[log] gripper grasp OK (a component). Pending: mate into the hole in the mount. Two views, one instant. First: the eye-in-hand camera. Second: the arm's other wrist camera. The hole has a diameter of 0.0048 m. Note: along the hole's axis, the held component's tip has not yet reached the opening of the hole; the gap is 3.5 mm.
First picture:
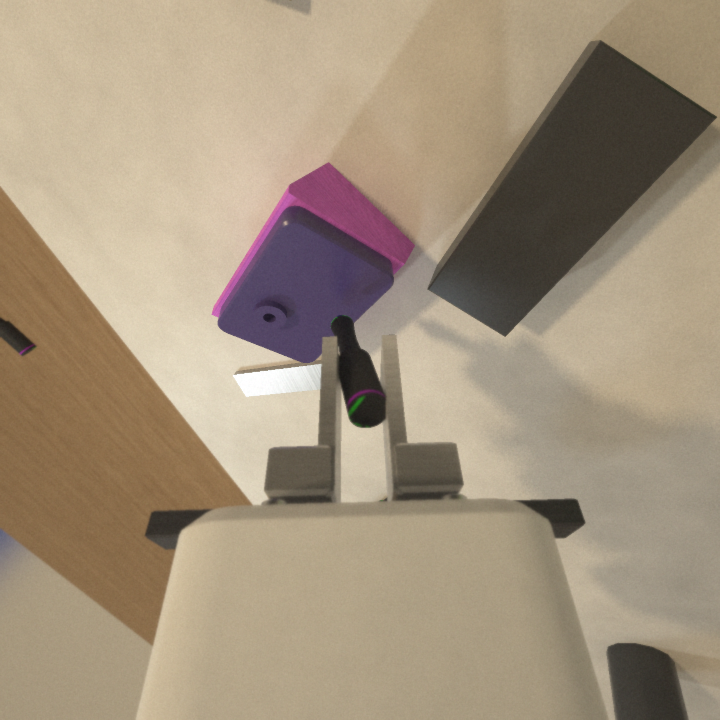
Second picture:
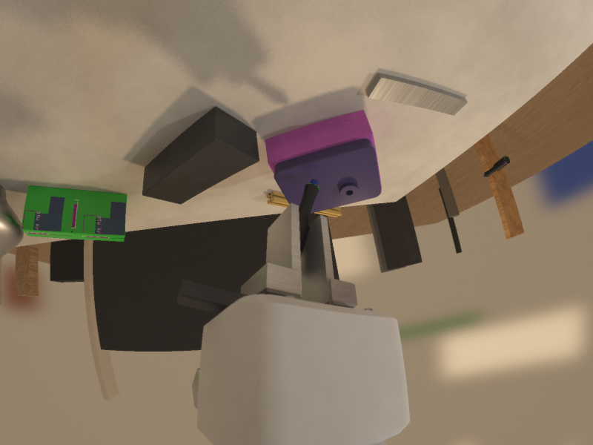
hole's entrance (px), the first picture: x=269, y=318
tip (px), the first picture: x=340, y=319
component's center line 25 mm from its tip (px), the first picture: x=351, y=355
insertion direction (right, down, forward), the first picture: [-0.03, -0.79, 0.61]
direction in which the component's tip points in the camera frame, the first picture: [-0.18, -0.53, 0.83]
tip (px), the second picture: x=314, y=181
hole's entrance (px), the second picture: x=349, y=192
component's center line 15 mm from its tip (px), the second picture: x=307, y=202
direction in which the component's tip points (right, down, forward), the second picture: [0.29, -0.86, 0.43]
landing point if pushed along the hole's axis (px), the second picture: x=313, y=177
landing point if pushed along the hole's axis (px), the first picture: x=340, y=312
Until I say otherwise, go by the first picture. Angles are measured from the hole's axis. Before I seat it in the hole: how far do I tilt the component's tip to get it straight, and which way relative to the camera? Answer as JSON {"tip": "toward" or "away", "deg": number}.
{"tip": "toward", "deg": 20}
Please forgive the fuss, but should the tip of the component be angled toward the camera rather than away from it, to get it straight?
Yes
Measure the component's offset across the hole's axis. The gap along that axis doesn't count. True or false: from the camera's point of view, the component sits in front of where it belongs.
True
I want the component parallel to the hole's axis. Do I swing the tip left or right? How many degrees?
right, 6 deg
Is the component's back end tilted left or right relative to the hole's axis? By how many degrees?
right, 6 deg
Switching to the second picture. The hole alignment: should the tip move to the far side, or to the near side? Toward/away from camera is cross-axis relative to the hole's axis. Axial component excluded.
far side
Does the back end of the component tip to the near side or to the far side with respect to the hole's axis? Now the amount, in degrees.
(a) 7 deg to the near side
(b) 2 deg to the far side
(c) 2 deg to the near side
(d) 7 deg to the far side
d
